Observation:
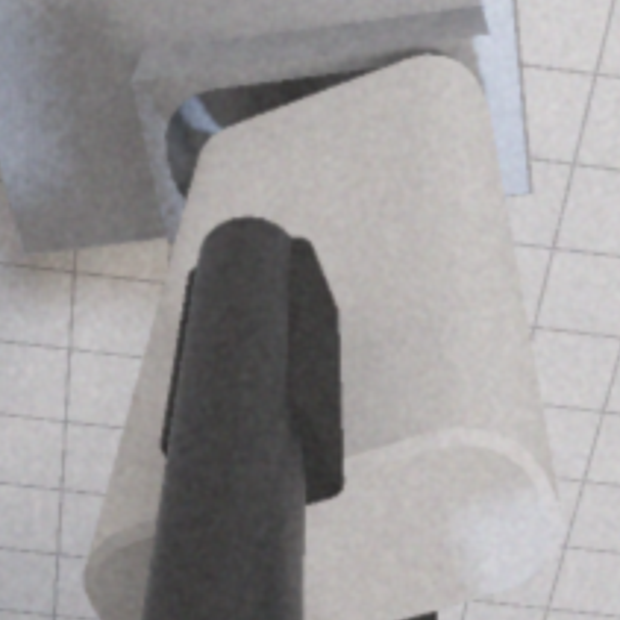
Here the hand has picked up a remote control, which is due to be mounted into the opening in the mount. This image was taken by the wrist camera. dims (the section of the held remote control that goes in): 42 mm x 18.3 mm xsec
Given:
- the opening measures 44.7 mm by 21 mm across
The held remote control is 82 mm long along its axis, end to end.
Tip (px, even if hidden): x=342, y=146
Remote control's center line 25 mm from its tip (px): x=337, y=234
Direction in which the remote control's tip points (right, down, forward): [0.04, -0.45, 0.89]
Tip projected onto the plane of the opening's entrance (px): x=342, y=140
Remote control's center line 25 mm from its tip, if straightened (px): x=343, y=233
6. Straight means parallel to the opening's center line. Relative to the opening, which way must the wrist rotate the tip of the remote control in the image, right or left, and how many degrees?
Left, 2 degrees
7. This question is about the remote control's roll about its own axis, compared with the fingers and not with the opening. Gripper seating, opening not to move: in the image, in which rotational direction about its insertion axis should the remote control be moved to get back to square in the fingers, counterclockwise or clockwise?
Clockwise
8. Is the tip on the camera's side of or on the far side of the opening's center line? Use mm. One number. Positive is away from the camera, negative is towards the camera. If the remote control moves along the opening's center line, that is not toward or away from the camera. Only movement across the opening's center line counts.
-0.5
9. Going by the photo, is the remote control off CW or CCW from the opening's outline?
It's off 15° CCW.
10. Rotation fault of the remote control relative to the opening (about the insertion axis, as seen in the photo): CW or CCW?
CCW
